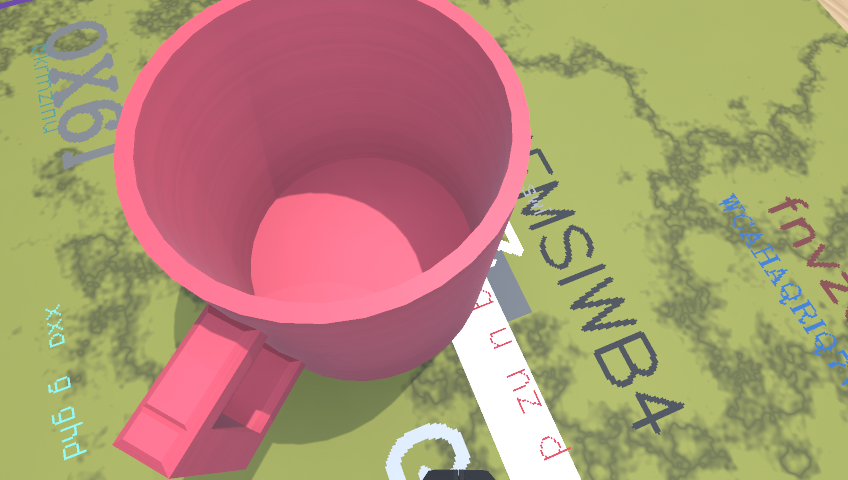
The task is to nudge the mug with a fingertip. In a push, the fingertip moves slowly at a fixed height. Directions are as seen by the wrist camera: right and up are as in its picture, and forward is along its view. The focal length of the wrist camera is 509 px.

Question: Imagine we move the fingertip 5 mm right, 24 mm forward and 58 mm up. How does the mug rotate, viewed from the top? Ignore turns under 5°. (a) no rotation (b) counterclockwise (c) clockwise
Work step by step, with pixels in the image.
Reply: The push goes from [457, 474] to [469, 242].
In the image, it goes mostly up.
The center of mass is at [341, 235]. Projected to the push's height, it's at [349, 256].
The push's line passes right of the center of mass.
Pushing up, right of the center of mass, turns it counterclockwise.
Answer: b
